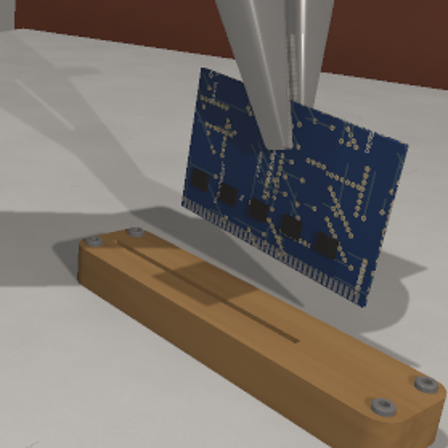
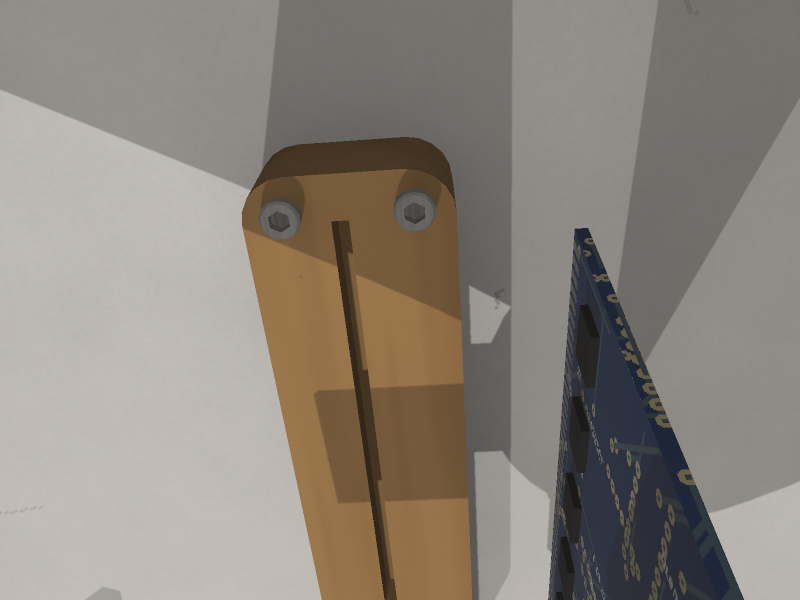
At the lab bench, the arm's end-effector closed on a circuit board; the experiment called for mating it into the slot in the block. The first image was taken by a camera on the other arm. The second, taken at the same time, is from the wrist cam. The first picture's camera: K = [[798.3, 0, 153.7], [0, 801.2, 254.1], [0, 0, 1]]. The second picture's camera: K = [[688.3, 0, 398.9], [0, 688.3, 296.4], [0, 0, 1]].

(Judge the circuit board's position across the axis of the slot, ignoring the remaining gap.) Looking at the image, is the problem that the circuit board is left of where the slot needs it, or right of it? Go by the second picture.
It's right of it.
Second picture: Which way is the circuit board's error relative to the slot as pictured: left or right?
Right
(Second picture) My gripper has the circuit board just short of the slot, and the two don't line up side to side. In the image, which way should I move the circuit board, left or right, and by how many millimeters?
Left, 30.3 mm
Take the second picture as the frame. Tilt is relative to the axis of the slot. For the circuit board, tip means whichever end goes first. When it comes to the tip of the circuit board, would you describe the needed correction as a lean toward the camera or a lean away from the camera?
Away
